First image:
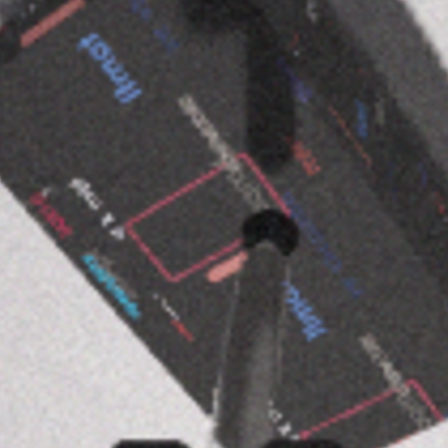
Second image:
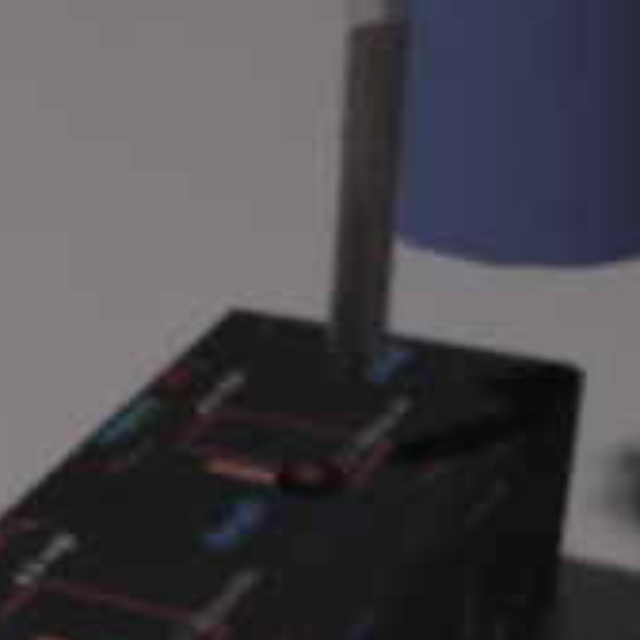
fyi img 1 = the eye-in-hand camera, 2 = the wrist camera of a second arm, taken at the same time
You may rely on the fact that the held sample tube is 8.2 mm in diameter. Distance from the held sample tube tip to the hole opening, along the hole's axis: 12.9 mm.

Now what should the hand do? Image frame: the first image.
Move the held sample tube 0.53 cm further from the camera. Then slide it straight in.
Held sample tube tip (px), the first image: (267, 246)
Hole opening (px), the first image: (269, 235)
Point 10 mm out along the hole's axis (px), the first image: (265, 264)
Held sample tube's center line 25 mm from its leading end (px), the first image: (254, 332)
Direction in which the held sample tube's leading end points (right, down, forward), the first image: [0.02, -0.63, 0.78]
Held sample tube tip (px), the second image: (353, 387)
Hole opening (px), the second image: (312, 480)
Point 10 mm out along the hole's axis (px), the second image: (316, 414)
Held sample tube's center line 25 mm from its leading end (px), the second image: (366, 210)
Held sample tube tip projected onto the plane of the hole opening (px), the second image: (347, 472)
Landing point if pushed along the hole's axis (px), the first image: (272, 208)
